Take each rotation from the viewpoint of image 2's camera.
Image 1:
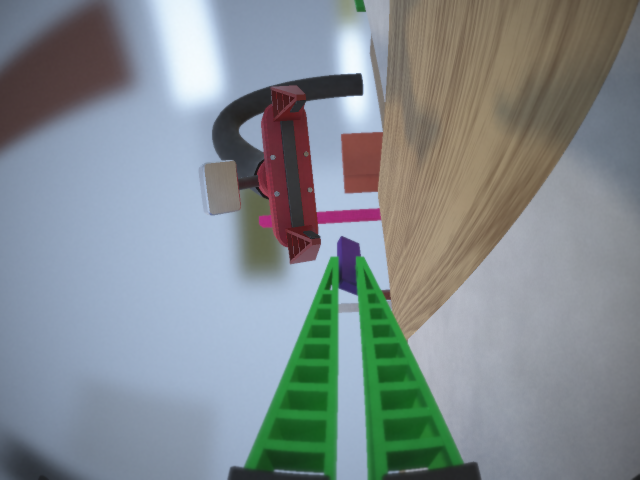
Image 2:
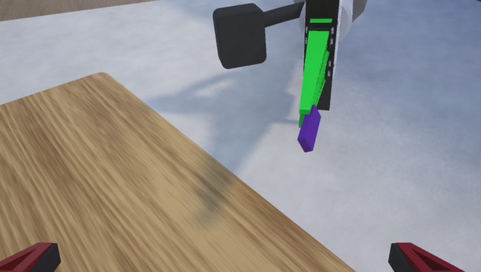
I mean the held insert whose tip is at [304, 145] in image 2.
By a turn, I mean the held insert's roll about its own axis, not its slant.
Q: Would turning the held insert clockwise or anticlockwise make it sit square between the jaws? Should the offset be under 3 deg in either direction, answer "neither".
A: clockwise
